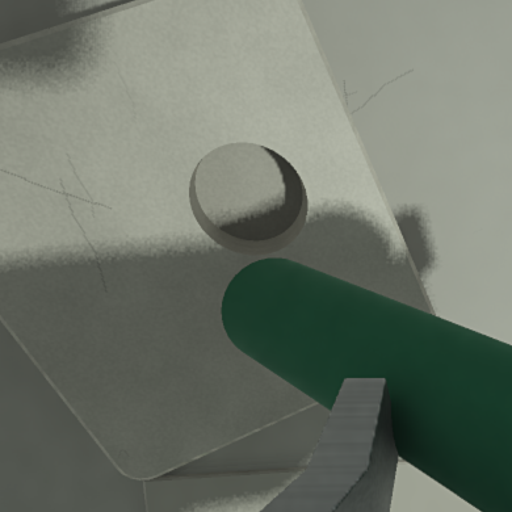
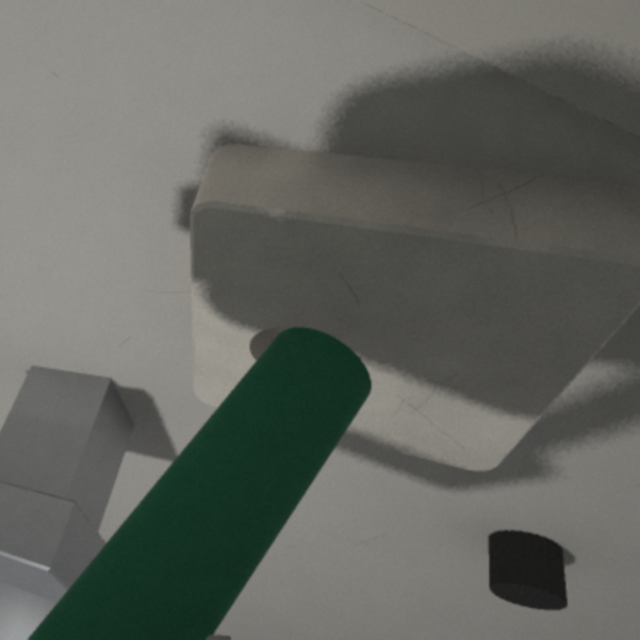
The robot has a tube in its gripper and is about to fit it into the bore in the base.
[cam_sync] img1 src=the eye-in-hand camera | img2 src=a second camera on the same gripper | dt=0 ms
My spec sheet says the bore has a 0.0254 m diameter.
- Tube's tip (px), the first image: (276, 310)
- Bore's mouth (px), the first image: (250, 200)
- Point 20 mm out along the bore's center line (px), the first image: (250, 212)
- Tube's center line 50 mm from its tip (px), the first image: (392, 370)
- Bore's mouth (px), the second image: (295, 354)
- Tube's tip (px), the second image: (319, 367)
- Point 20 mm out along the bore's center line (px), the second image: (284, 417)
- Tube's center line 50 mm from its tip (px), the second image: (199, 530)
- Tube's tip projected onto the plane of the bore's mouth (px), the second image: (328, 312)
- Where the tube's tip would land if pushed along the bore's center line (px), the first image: (274, 292)

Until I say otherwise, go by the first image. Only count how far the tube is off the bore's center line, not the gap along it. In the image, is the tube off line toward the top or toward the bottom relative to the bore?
Toward the bottom

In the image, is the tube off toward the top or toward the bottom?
Bottom
